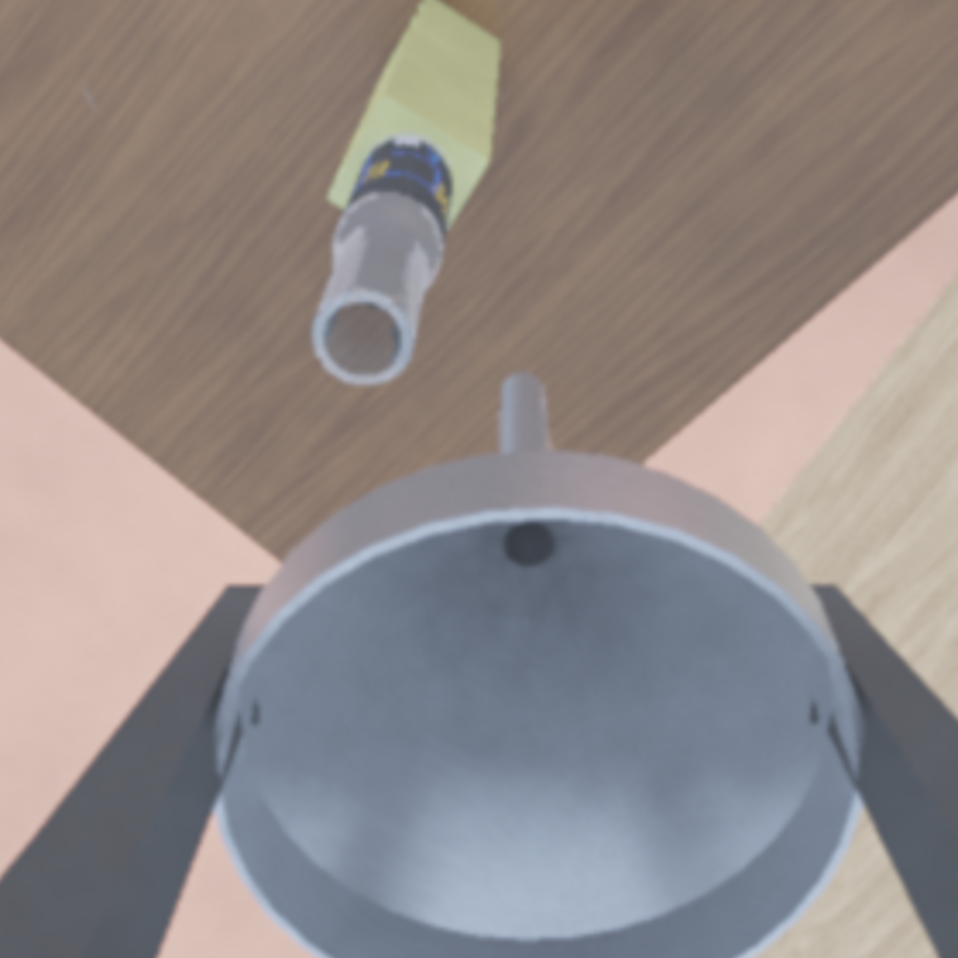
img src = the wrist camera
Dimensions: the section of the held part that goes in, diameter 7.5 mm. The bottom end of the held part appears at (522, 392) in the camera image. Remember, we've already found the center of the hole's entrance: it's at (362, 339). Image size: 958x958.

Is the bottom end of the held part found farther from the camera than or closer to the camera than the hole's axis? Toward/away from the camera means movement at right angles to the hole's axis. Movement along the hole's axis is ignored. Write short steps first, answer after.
Tip at (522, 392), hole at (362, 339)
Gap along the axis ≈ 4.0 mm
Pushed straight in, it lands at (522, 381)
Its miss has a component of 17.8 px farther from the camera
Scale that way ≈ 6.63 px/mm
Offset = 17.8 / 6.63 = 2.7 mm
So: farther
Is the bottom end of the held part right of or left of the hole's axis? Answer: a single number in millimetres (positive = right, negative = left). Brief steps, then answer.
Tip at (522, 392), hole at (362, 339)
Gap along the axis ≈ 4.0 mm
Pushed straight in, it lands at (522, 381)
Its miss has a component of 164.5 px right
Scale that way ≈ 7.12 px/mm
Offset = 164.5 / 7.12 = 23.1 mm
So: 23.1
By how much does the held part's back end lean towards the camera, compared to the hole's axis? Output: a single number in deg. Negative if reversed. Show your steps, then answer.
If it were straight, the held part would be seen about 23° from end-on
It's seen about 23° from end-on
Its back end leans 23 - 23 = 0°
So: 0
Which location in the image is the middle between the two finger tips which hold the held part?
(531, 614)
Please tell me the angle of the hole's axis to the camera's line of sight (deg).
22
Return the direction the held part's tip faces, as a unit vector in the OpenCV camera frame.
[-0.01, -0.51, 0.86]
